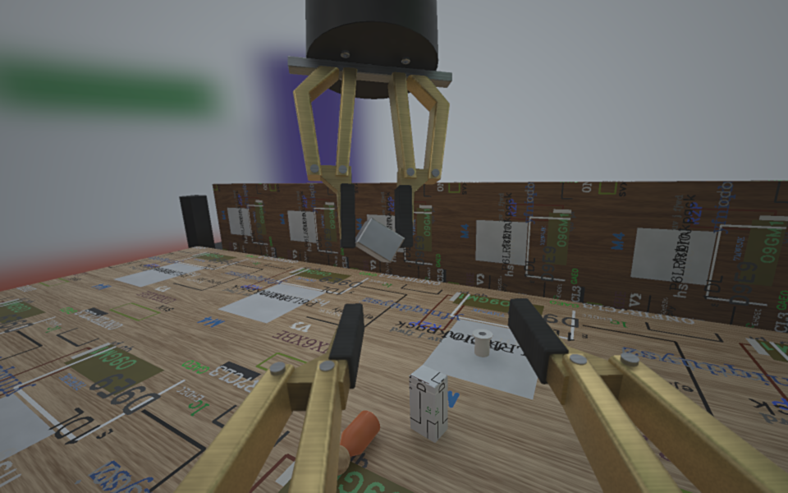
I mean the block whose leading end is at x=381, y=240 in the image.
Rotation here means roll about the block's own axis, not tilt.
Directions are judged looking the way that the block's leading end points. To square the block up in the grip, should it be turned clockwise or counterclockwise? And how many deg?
32 deg clockwise
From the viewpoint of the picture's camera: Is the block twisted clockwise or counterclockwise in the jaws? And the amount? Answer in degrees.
32 deg clockwise
